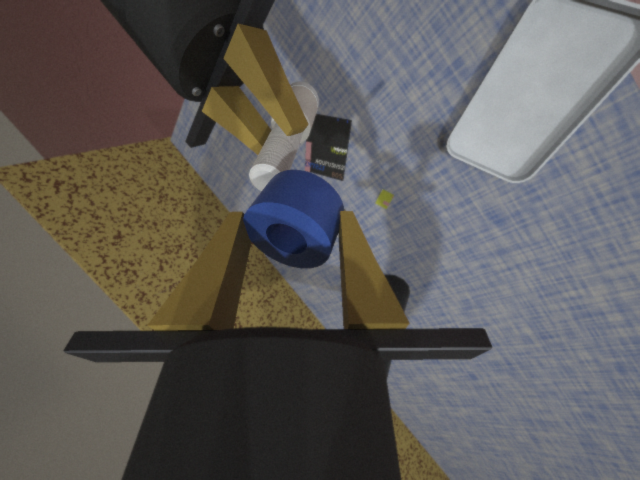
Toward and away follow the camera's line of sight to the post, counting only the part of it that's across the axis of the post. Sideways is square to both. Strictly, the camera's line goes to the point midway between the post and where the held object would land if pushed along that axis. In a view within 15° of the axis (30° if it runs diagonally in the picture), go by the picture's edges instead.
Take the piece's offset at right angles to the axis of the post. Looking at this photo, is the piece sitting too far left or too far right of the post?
It's sitting too far right.
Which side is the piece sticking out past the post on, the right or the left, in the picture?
right
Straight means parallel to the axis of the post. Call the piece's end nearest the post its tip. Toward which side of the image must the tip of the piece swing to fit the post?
Left
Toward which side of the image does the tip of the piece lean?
Right
